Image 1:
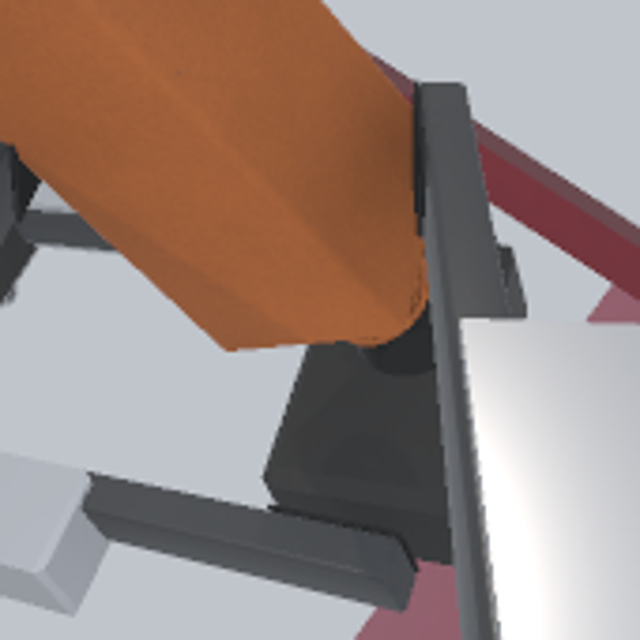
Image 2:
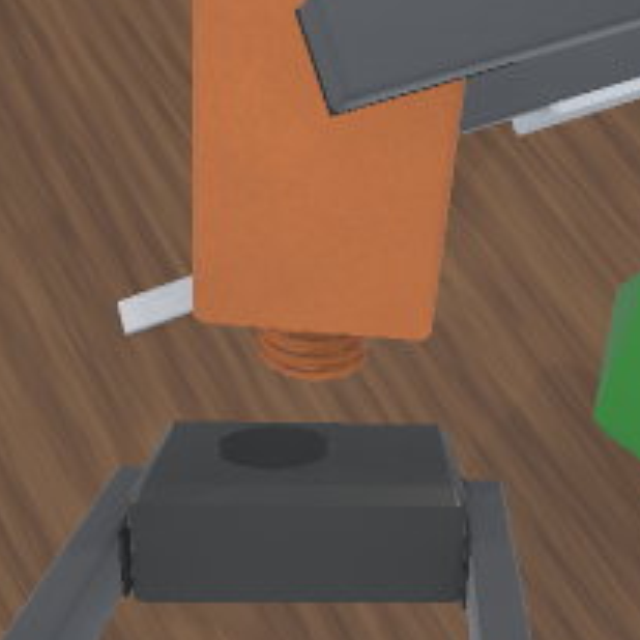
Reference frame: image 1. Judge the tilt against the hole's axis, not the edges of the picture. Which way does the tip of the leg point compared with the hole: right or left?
Right
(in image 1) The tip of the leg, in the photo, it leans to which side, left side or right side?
right
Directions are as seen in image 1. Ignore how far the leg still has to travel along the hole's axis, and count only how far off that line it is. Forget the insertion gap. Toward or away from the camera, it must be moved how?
Away from the camera
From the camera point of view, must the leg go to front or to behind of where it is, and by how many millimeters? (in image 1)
To behind, 5.1 mm
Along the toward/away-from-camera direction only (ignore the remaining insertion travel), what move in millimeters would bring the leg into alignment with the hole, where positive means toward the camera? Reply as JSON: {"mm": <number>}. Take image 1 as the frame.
{"mm": -5.1}
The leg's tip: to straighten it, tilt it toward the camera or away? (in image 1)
Away, by 6°.
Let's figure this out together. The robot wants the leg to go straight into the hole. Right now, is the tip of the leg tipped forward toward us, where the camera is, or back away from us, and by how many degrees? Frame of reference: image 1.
Forward toward us, 6 degrees.
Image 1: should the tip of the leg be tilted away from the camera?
yes
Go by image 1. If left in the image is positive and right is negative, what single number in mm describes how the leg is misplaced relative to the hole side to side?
+2.1 mm
